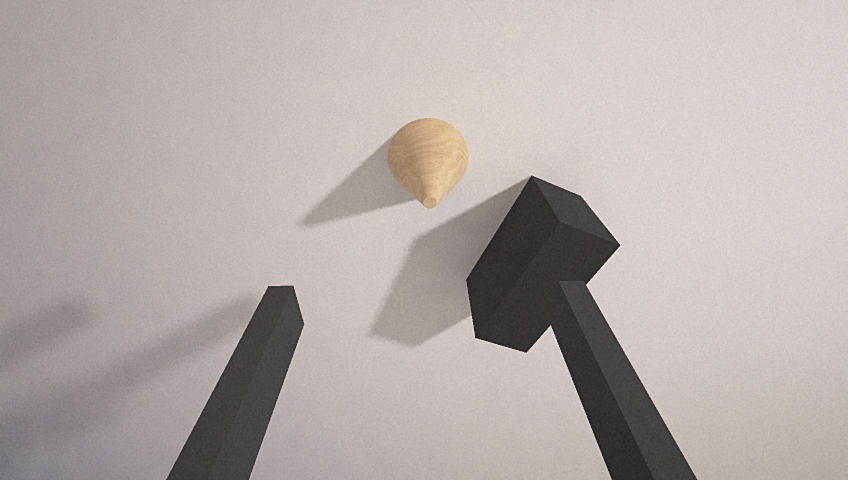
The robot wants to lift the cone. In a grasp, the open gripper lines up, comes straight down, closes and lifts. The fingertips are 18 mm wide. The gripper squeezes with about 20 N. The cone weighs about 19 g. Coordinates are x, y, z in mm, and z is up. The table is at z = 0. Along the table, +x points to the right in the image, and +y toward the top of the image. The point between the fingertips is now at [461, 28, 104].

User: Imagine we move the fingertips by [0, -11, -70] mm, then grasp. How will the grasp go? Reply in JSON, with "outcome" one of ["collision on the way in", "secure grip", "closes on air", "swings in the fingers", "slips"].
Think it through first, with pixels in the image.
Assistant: Open fingertips: [342, 223] and [507, 220]
Their height above the table: 34 mm
Way in: clear.
Between the pads: nothing. They close 2 mm to the side of it.
Answer: {"outcome": "closes on air"}

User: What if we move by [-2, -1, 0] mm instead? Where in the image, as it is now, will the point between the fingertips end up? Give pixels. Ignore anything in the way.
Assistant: [419, 302]

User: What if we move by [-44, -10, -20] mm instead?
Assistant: [313, 284]

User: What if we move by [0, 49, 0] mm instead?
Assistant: [426, 161]

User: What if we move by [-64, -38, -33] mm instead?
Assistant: [289, 311]

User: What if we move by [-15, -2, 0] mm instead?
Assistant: [380, 303]

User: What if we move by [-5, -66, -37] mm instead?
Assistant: [414, 343]

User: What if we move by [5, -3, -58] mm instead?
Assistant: [435, 219]

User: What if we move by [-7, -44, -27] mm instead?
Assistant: [410, 330]
